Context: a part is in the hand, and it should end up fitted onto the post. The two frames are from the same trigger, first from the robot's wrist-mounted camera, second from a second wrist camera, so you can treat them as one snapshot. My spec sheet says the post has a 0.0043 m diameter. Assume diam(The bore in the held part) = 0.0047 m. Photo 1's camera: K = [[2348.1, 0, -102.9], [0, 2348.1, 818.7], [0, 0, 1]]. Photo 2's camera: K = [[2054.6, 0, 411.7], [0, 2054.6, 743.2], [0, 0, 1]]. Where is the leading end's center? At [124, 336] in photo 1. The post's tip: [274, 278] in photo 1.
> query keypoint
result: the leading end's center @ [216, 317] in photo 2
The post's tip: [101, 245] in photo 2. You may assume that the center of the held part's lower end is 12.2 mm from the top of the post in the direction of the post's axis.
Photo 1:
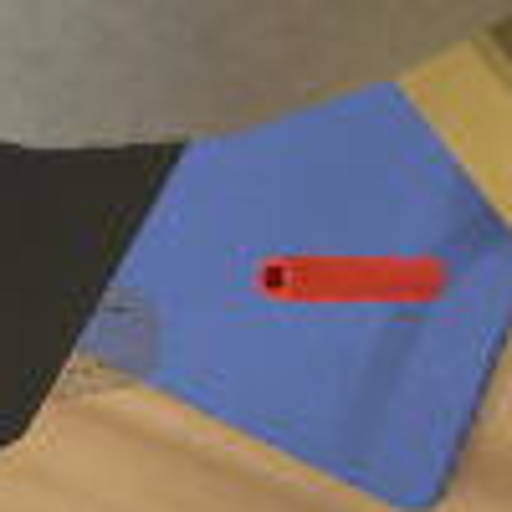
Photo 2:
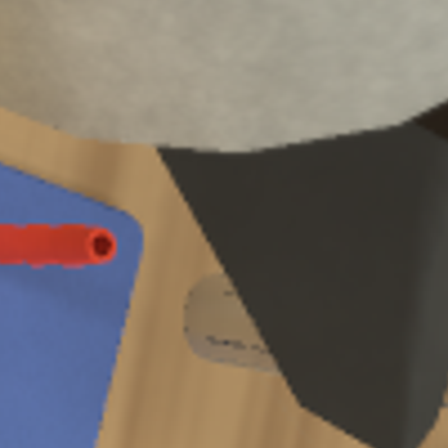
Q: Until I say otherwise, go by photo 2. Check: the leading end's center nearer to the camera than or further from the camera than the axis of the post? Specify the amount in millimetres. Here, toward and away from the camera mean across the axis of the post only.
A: further, 5.3 mm

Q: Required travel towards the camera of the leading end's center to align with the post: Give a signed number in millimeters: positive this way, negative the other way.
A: 5.3
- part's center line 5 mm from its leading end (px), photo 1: [85, 341]
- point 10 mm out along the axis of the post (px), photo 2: [156, 245]
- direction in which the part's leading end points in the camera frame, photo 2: [-0.69, -0.25, 0.68]
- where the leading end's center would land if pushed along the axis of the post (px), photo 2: [148, 313]
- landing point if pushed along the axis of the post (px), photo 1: [204, 334]
